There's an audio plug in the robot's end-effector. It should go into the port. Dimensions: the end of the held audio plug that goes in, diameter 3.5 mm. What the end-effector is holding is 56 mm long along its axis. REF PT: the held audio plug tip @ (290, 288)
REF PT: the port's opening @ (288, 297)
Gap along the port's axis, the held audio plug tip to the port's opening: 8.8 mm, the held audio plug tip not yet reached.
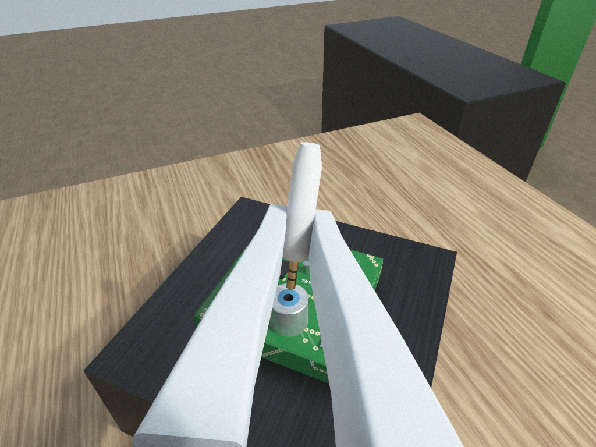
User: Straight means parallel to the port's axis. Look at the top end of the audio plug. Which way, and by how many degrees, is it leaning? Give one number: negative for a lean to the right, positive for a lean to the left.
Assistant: -8.5°

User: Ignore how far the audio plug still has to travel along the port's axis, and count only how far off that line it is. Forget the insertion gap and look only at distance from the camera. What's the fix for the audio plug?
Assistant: Move it away from the camera.

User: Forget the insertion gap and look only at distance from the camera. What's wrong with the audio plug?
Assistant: Too close to the camera.

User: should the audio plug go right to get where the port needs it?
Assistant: no

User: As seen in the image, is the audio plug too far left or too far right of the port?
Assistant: Too far right

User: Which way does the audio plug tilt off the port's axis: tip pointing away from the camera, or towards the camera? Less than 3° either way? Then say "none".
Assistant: Towards

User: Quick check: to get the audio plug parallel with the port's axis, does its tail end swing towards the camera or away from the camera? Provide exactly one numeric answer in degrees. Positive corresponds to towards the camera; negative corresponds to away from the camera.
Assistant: 17.7
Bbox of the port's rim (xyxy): [283, 293, 293, 301]
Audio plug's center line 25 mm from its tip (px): (298, 228)
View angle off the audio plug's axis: 59.6°
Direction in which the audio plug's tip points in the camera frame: [-0.13, 0.92, 0.36]
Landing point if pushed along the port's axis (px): (291, 303)
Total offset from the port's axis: 3 mm
